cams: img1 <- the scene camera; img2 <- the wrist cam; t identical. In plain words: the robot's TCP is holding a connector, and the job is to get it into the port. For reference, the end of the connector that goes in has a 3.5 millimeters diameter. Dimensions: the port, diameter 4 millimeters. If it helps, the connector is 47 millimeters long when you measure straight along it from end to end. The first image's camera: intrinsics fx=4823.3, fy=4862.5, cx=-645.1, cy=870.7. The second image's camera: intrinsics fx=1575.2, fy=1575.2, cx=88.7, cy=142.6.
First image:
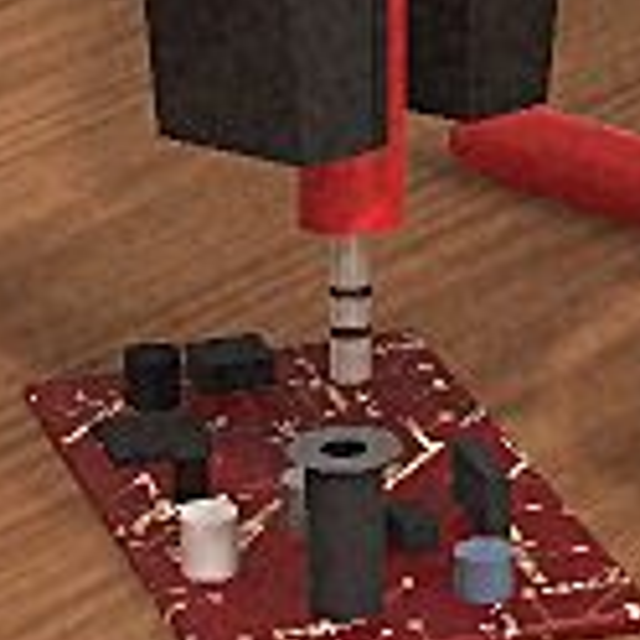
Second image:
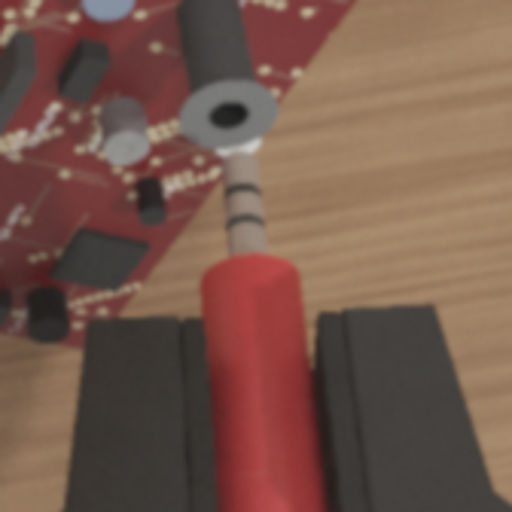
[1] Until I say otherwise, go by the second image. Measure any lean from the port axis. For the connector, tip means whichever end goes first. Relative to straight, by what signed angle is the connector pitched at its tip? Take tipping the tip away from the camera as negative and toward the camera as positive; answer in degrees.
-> +3°
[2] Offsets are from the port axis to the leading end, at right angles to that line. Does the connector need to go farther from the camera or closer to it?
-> Farther from the camera, by 0.9 mm.
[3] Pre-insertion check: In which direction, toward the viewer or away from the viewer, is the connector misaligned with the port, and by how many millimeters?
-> Toward the viewer, 0.9 mm
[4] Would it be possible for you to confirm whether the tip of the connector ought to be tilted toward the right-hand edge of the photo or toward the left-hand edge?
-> It ought to be tilted toward the left-hand edge.
